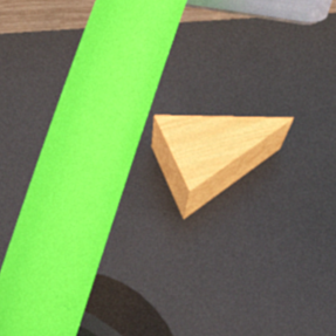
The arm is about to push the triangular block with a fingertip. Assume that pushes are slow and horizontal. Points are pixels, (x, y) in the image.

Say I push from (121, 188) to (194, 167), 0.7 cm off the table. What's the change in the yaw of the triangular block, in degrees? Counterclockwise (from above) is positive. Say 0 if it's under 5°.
0
